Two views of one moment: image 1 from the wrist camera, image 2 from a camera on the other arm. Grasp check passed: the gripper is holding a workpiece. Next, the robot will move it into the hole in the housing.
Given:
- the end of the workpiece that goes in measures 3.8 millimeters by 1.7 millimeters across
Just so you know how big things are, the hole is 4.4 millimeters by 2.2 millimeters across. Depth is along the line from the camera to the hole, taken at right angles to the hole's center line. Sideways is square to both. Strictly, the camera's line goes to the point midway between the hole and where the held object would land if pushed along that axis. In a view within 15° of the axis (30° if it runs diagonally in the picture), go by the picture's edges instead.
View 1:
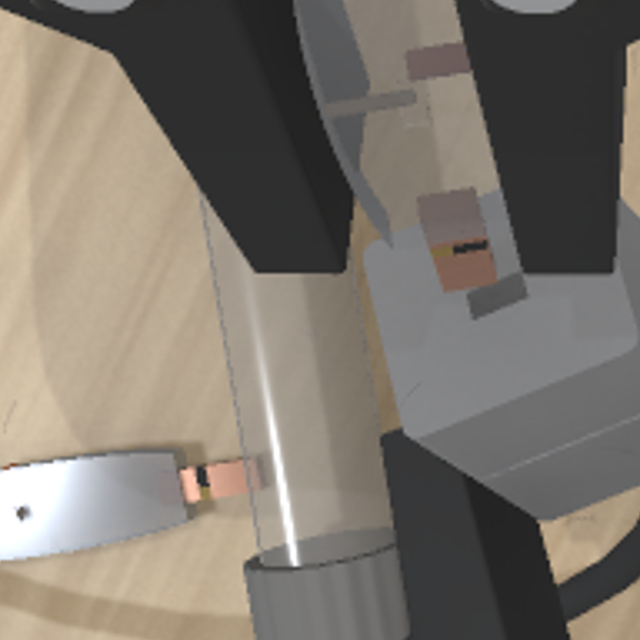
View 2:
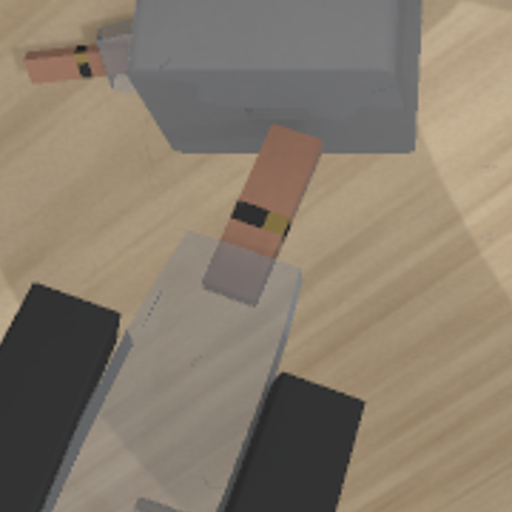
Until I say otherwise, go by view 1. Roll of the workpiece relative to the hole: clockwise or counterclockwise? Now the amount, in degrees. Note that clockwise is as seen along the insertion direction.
clockwise, 6°
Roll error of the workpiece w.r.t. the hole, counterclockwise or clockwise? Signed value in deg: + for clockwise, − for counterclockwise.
6
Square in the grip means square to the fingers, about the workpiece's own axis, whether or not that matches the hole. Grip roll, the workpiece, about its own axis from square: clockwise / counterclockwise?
counterclockwise
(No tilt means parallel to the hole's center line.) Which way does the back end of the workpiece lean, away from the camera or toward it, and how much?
Toward the camera, 13 degrees.
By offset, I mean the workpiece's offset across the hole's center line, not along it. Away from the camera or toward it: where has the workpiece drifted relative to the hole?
Away from it
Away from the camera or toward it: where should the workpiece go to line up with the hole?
Toward it
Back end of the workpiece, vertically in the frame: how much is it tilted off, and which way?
13°, up
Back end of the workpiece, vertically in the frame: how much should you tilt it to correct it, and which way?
13°, down
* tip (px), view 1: (469, 277)
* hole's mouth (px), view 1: (497, 295)
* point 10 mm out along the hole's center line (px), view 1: (435, 244)
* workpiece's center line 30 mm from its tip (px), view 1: (410, 76)
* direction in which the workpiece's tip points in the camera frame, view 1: [-0.05, 0.40, 0.92]
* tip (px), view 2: (298, 136)
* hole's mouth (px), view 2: (278, 113)
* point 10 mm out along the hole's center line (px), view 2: (266, 248)
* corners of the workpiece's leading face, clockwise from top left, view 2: (272, 122), (323, 139), (324, 149), (274, 132)
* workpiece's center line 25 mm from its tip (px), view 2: (153, 466)
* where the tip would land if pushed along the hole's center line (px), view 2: (299, 122)
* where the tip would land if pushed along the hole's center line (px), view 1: (476, 283)
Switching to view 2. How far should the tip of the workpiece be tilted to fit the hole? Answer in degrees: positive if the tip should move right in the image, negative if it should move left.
-18°
